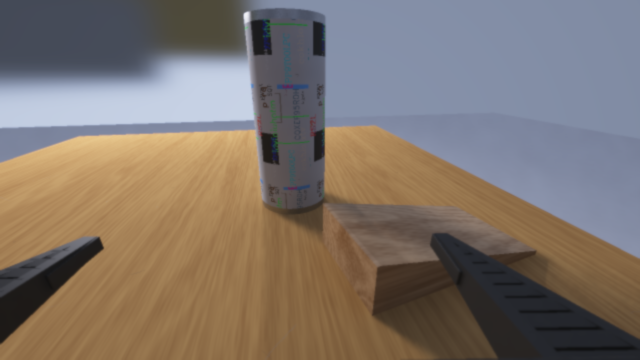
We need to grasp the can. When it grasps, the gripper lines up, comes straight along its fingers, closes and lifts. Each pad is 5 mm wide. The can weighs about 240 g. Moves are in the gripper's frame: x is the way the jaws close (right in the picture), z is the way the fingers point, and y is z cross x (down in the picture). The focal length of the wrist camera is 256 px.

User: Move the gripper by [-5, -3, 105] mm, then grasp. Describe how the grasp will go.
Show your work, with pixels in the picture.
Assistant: Open fingertips: [209, 148] and [363, 147]
Their height above the table: 52 mm
Way in: clear.
The fingers overlap it by 5 mm from their tips.
They only catch its edge, so the first finger pushes it aside.
Answer: A finger catches its edge, and pushes it aside.
